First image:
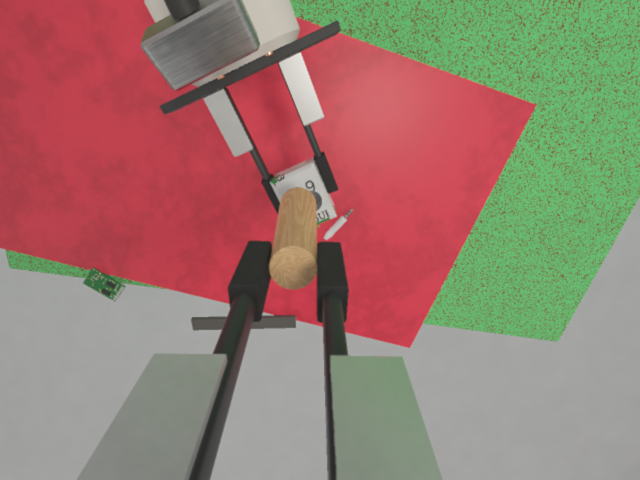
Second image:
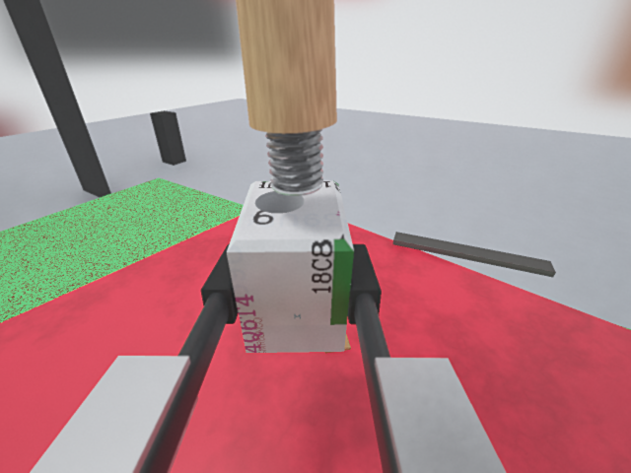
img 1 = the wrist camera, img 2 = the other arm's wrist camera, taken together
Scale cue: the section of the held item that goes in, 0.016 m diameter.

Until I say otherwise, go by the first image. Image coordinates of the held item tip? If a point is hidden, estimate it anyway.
(298, 199)
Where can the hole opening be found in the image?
(311, 201)
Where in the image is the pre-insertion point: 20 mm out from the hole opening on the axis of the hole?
(310, 208)
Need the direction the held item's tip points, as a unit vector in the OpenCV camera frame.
[-0.03, -0.32, 0.95]
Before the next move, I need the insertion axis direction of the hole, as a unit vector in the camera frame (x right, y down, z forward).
[0.00, -0.33, 0.94]
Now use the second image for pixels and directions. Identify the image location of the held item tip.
(297, 185)
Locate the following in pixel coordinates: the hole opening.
(279, 201)
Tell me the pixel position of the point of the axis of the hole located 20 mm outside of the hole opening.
(275, 141)
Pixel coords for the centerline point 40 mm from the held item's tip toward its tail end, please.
(287, 24)
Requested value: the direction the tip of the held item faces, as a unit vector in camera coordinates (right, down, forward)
[0.04, 0.84, 0.55]
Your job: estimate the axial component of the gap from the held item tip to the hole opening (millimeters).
8.8 mm
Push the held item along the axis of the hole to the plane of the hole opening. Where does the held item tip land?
(298, 211)
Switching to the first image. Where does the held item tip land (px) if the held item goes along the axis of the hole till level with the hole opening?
(299, 196)
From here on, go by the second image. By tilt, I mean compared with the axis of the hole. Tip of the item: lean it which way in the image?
Left
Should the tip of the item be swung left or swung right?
It should be swung left.
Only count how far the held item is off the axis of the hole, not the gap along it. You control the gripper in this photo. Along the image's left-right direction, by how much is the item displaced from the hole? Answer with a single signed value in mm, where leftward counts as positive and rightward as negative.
-5.8 mm
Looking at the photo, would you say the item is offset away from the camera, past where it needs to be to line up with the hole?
No
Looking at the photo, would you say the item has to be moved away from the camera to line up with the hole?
Yes
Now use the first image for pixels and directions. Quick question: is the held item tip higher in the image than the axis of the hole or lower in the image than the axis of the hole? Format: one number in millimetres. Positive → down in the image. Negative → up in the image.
-3.7
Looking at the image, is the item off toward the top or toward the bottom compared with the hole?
It's off toward the top of the image.
